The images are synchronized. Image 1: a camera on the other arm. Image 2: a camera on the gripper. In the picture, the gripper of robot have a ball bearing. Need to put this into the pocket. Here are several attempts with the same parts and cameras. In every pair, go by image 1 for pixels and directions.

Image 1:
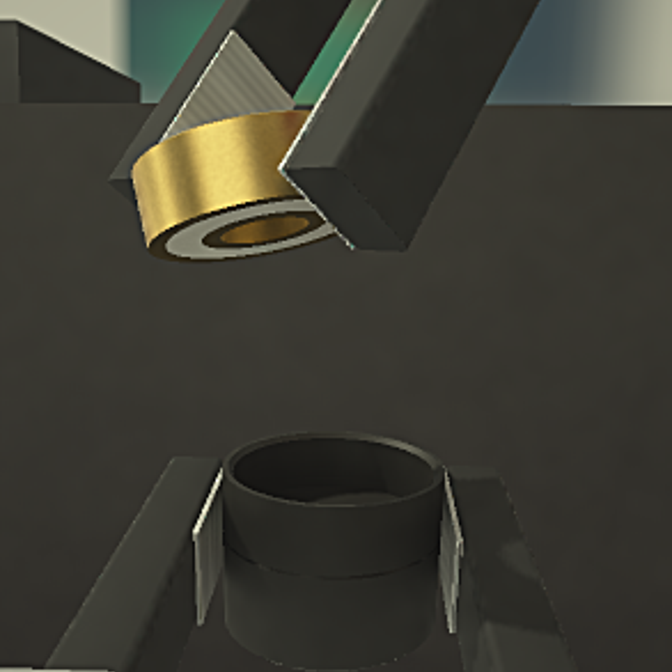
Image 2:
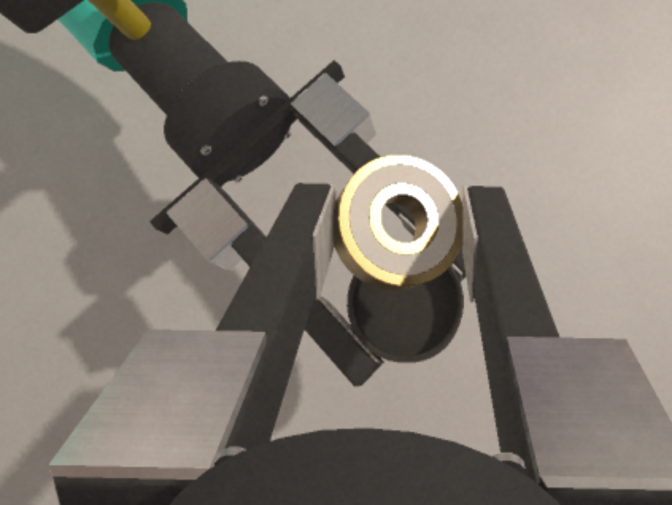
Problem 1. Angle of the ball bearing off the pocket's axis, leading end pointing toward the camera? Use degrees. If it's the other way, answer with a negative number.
17
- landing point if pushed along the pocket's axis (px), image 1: (265, 486)
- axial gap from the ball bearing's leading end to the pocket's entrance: 50.1 mm

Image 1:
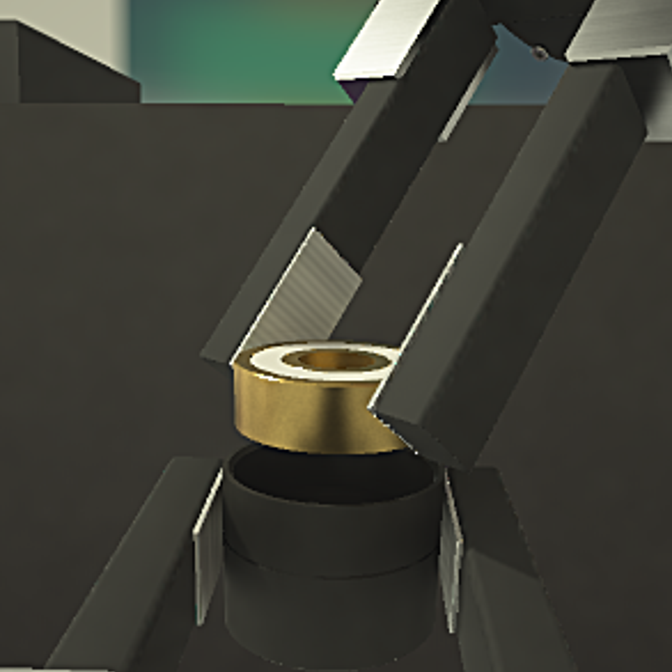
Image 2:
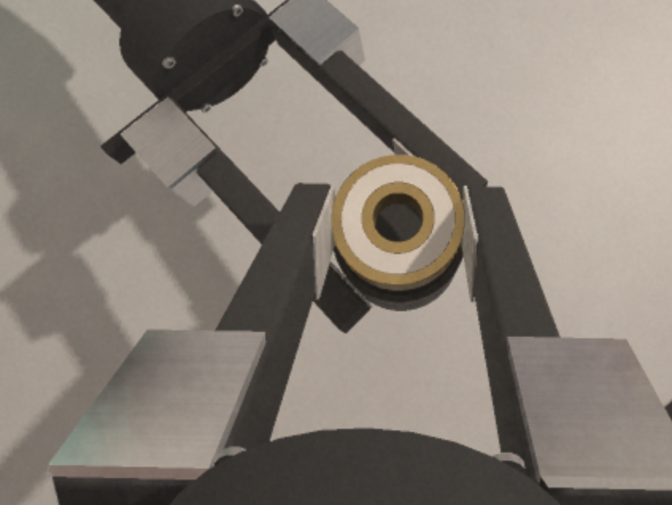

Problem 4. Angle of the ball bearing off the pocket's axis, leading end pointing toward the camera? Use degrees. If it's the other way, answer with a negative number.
0
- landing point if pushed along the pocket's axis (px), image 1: (334, 464)
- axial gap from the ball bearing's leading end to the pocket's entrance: 9.7 mm
